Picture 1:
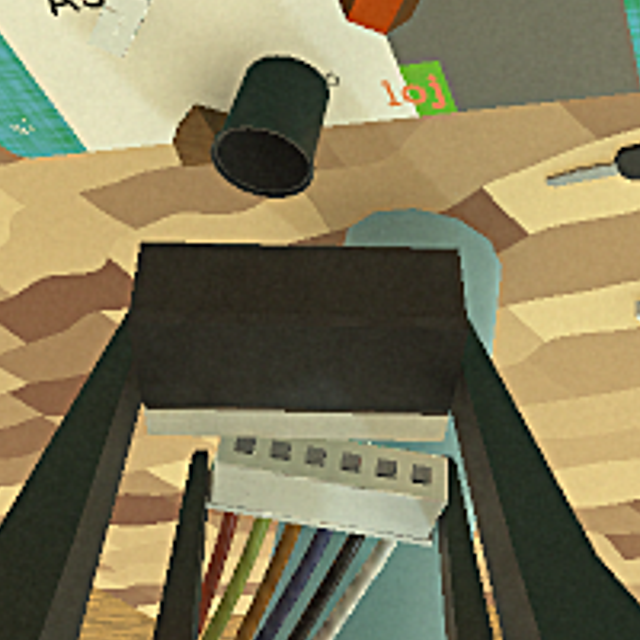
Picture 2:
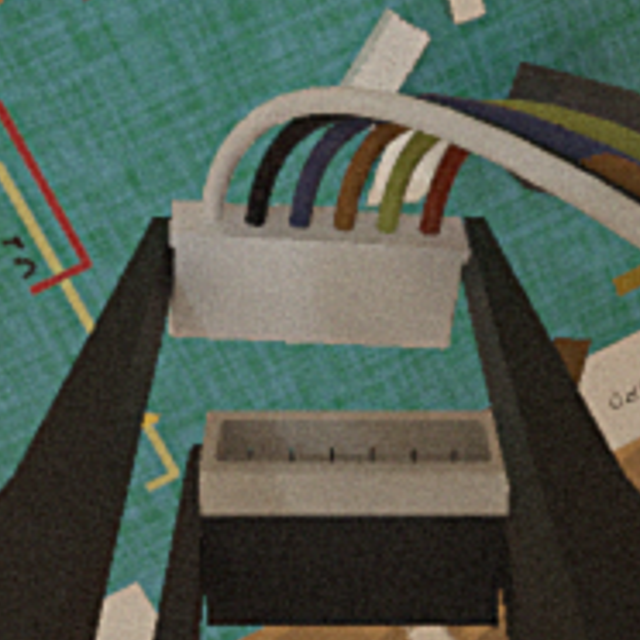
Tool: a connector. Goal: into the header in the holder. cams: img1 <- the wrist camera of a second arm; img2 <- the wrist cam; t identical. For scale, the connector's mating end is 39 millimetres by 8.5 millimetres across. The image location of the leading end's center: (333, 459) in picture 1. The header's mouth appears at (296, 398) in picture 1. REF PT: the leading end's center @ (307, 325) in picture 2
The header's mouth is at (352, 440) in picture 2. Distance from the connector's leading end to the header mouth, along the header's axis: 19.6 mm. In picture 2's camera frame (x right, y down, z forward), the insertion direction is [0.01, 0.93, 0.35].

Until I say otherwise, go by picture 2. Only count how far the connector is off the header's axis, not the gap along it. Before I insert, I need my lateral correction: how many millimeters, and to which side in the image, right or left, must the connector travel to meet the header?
6.5 mm, right
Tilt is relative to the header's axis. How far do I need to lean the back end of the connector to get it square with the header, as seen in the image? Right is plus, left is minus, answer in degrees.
-7°
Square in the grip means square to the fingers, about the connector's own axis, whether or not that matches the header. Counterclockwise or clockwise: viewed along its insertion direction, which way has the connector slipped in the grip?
It has slipped counterclockwise in the grip.
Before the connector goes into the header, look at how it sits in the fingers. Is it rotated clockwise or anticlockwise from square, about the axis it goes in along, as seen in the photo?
It's rotated anticlockwise from square.
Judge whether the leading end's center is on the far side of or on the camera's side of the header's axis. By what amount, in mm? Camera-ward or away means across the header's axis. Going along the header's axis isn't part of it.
0.3 mm to the far side
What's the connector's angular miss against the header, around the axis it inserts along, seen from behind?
6 degrees counterclockwise
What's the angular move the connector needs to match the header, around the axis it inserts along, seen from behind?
6 degrees clockwise
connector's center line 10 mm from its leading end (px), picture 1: (324, 487)
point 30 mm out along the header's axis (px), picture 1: (294, 489)
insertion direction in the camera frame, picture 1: [0.00, -0.70, -0.71]
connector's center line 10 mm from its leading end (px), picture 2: (316, 264)
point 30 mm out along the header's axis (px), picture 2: (354, 262)
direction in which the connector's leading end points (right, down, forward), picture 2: [-0.11, 0.93, 0.35]
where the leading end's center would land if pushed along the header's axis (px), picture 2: (308, 438)
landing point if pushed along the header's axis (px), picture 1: (338, 397)
